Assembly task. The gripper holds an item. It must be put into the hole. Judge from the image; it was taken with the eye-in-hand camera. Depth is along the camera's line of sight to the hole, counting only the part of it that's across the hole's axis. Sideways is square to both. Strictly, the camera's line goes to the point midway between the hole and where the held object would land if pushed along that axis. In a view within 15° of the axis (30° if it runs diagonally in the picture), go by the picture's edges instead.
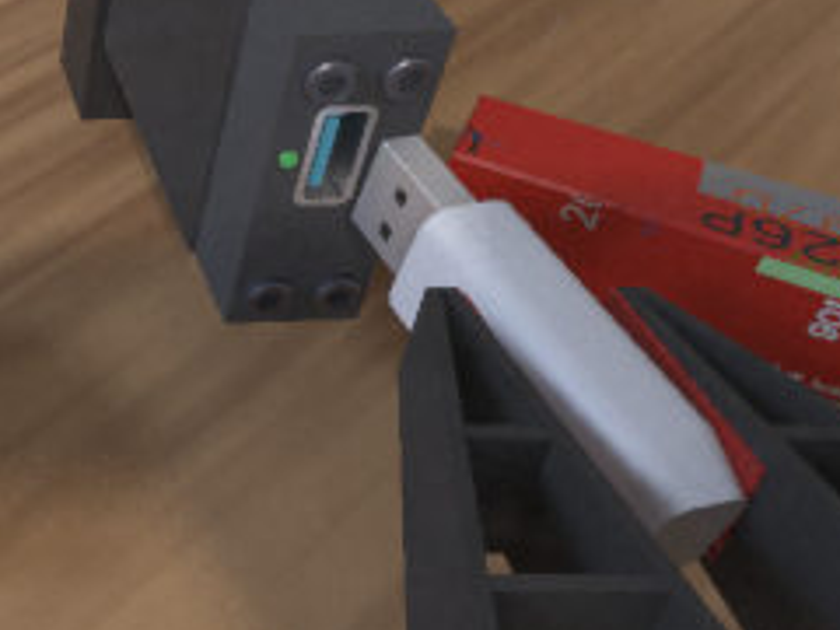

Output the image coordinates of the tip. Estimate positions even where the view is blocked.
(383, 176)

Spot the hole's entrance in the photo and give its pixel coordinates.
(334, 156)

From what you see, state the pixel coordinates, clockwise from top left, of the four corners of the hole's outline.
(325, 113), (370, 111), (343, 197), (300, 199)

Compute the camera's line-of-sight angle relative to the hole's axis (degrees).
45 degrees

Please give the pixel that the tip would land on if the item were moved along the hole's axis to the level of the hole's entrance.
(369, 154)

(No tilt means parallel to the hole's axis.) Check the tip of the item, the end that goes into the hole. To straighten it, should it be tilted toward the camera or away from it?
Away from it

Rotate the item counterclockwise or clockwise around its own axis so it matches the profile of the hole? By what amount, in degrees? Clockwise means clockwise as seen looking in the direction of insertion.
Counterclockwise, 1 degree

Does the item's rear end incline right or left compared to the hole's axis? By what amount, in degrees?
Right, 6 degrees
